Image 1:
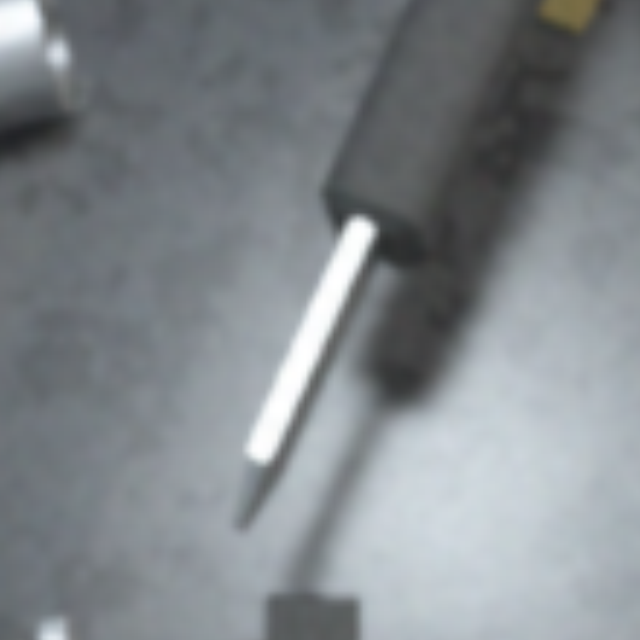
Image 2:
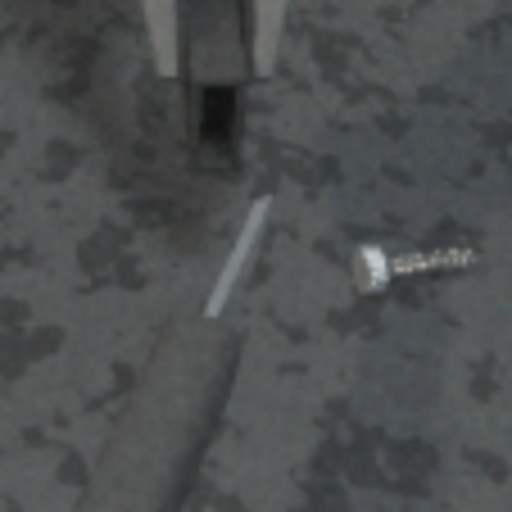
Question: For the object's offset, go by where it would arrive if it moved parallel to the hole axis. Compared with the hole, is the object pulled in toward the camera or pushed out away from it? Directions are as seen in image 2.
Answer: Pushed out
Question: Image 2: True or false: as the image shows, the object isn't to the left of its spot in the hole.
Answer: True
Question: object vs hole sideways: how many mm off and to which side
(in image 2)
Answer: 7.4 mm, right
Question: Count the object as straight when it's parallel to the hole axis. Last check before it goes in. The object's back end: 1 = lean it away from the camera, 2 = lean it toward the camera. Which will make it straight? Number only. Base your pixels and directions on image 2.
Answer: 1
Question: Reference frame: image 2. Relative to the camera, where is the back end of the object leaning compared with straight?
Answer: Toward the camera
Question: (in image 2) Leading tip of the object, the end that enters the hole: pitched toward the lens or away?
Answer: Away
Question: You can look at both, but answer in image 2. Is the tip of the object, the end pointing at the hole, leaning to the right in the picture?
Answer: Yes
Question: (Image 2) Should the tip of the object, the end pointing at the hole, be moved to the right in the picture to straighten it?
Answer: No
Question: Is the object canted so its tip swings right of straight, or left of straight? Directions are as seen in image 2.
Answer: Right
